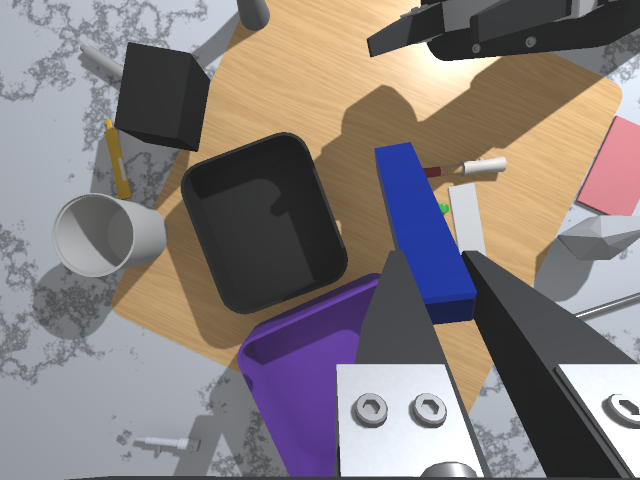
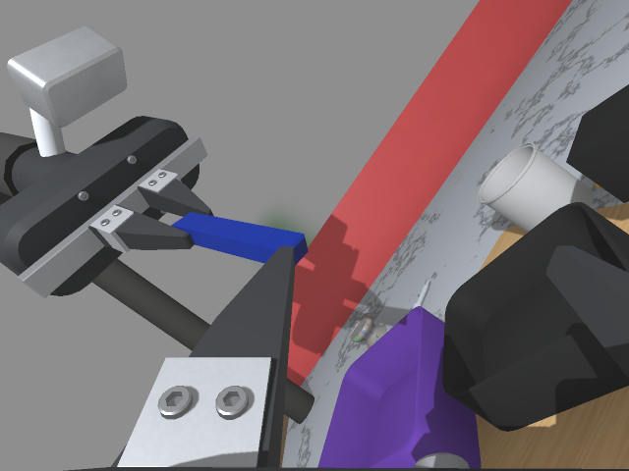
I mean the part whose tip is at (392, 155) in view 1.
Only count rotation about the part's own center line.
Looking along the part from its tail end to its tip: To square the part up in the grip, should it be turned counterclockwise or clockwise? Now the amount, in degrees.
clockwise, 11°

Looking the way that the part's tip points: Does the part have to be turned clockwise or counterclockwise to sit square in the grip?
clockwise

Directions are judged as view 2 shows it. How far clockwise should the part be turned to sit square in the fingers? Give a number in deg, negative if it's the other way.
-11

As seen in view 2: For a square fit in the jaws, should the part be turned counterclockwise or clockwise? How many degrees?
counterclockwise, 11°
